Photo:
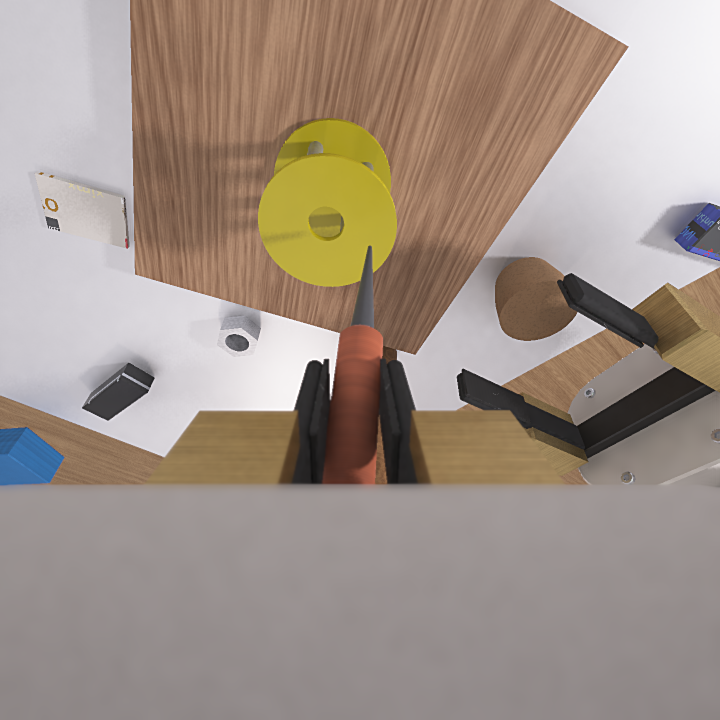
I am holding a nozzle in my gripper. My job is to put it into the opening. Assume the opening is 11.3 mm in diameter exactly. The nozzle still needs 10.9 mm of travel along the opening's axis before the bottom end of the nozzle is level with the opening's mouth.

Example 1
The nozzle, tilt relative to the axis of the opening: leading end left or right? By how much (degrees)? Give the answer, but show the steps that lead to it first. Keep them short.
Leading end at (370, 247)
50 mm back along its center line: (355, 396)
If it were straight, that would be at (374, 373)
The difference has a component of 15.9 px left
At about 4.68 px/mm, that's 15.9 / 4.68 = 3.4 mm
Its rear end leans asin(3.4 / 50) = 4° that way, so its leading end points right
Answer: Right, 4°
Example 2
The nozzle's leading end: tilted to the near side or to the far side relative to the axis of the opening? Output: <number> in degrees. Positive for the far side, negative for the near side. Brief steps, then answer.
If it were straight, the nozzle would be seen about 30° from end-on
It's seen about 40° from end-on
Its rear end leans 40 - 30 = 10° to the far side, so its leading end points to the near side
Answer: -10
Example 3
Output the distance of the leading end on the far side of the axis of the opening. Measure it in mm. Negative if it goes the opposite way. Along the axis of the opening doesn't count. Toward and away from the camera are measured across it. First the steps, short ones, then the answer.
Leading end at (370, 247), opening at (326, 224)
Gap along the axis ≈ 10.9 mm
Pushed straight in, it lands at (369, 229)
Its miss has a component of 2.5 px to the far side
Scale that way ≈ 3.03 px/mm
Offset = 2.5 / 3.03 = 0.8 mm
Answer: 0.8
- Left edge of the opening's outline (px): (307, 223)
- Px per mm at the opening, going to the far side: 3.0
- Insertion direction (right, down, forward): [0.01, -0.72, 0.70]
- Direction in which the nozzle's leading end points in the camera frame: [0.09, -0.82, 0.56]
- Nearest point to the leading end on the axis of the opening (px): (323, 242)
